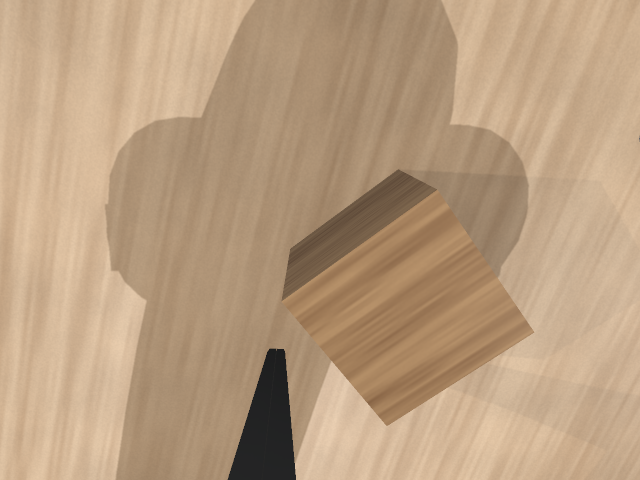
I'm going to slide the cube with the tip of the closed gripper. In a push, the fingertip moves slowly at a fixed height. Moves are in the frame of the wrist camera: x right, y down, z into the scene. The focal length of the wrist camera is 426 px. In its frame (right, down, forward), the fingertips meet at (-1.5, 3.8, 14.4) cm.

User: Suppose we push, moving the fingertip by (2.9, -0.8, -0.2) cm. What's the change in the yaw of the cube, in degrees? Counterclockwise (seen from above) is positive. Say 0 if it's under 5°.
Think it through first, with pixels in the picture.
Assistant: The push goes from (276, 352) to (361, 329).
In the picture, it goes mostly right.
The center of mass is at (393, 284). Projected to the push's height, it's at (388, 274).
The push's line passes below the center of mass.
Pushing right, below the center of mass, turns it counterclockwise.
Answer: 11
